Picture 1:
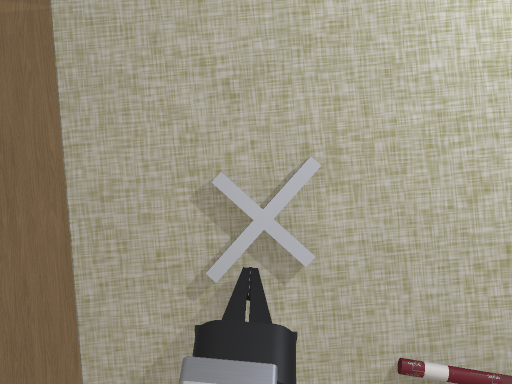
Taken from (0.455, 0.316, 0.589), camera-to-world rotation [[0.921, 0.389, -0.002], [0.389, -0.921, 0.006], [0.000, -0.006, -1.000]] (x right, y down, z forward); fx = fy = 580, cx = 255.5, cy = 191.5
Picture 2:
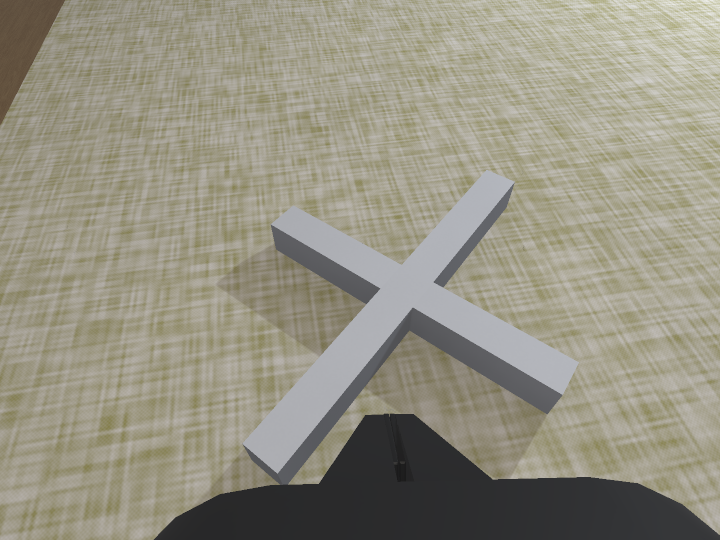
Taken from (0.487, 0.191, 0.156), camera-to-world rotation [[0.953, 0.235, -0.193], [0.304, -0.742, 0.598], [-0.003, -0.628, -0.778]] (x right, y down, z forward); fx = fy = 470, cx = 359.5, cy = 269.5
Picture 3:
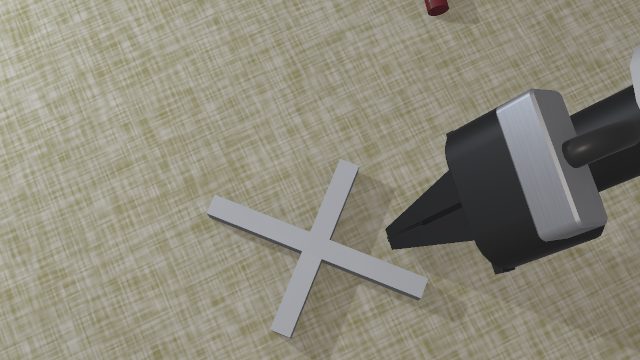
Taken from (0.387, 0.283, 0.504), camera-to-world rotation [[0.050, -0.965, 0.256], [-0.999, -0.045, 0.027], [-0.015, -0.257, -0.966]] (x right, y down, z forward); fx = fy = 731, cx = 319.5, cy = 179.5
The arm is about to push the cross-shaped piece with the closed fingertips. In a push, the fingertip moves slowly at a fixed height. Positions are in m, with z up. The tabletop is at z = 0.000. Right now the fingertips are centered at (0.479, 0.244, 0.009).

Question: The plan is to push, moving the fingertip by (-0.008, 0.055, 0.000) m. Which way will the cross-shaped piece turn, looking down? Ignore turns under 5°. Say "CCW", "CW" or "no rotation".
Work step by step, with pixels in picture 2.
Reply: The push goes from (389, 433) to (406, 291).
In picture 2, it goes mostly up.
The center of mass is at (405, 297).
The push's line passes through the center of mass.
Pushing up, through the center of mass, slides it with almost no turn.
Answer: no rotation

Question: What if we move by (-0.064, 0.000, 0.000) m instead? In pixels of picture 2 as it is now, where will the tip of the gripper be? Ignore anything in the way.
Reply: (206, 376)

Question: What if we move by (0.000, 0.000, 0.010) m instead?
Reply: (390, 421)

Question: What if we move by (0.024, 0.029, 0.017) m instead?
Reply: (491, 348)
